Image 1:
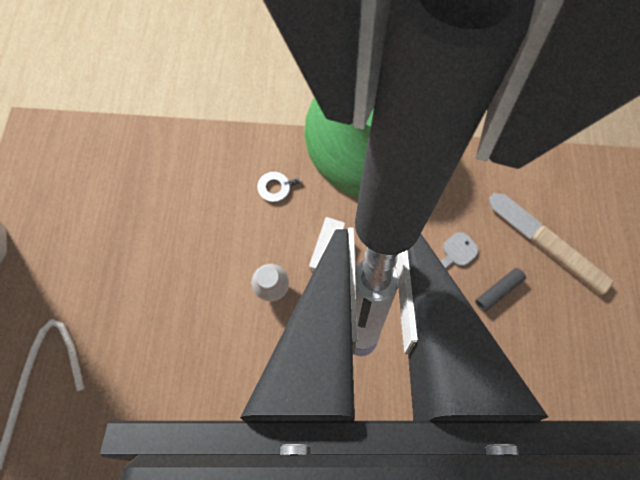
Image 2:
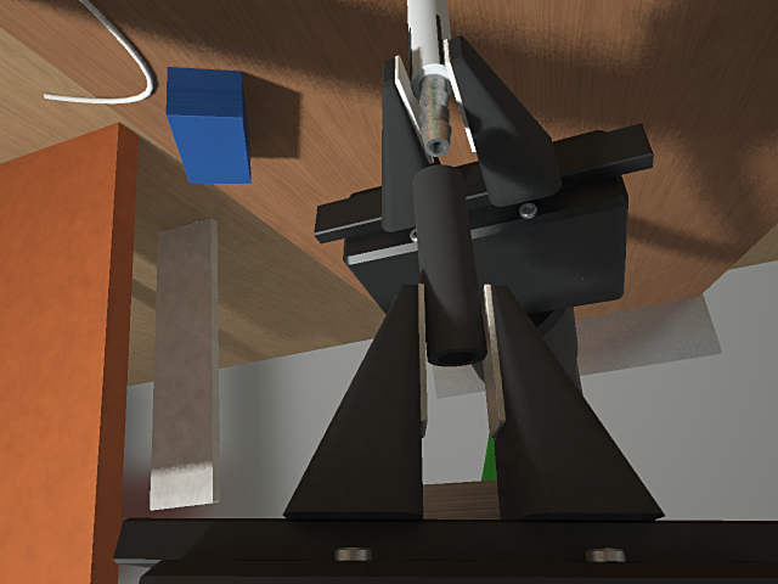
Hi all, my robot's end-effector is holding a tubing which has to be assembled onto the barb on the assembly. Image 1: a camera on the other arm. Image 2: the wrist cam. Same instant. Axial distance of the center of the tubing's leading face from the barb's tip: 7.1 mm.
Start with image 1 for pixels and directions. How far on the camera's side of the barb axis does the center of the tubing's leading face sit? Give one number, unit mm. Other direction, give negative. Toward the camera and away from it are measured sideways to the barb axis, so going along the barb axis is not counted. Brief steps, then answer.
Image 1: leading end at (387, 224), barb at (387, 231)
Image 2: leading end at (437, 180), barb at (437, 147)
Let g be the gap along the axis, d the offset away from image 1's camera, and s the offset to the right in image 1
s ≈ -0.3 mm
In image 1 it looks 1.0 mm out along the axis: 0.54 g + 0.84 d = 1.0
In image 2 it looks 7.2 mm out along the axis: 0.69 g - 0.73 d + 0.03 s = 7.2
Solving: g = 7.0 mm, d = -3.3 mm
So: 3.3
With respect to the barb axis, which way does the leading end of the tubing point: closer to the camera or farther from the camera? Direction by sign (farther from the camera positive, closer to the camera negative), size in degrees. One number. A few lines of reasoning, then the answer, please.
If it were straight, the tubing would be seen about 33° from end-on
It's seen about 28° from end-on
Its tail end leans 33 - 28 = 5° closer to the camera, so its leading end points farther from the camera
So: 5
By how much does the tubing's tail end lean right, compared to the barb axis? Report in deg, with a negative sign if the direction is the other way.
2
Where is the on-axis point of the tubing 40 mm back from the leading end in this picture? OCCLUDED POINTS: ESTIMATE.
(455, 26)
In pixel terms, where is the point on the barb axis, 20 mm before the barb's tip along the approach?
(404, 163)
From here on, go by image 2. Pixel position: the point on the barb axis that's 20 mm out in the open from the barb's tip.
(442, 214)
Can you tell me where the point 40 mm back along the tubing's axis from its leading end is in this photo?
(456, 344)
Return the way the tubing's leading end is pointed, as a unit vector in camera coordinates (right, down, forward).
[-0.06, -0.91, 0.42]
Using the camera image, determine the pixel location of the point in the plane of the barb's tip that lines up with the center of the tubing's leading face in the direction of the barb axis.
(436, 158)
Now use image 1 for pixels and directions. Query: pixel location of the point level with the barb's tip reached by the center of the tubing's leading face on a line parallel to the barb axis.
(382, 244)
